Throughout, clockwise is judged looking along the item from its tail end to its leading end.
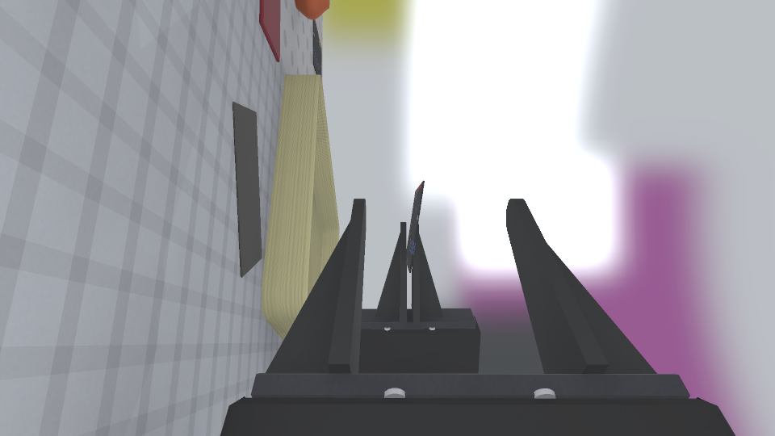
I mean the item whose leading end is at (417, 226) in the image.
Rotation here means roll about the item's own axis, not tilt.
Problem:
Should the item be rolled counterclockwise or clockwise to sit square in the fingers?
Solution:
Clockwise
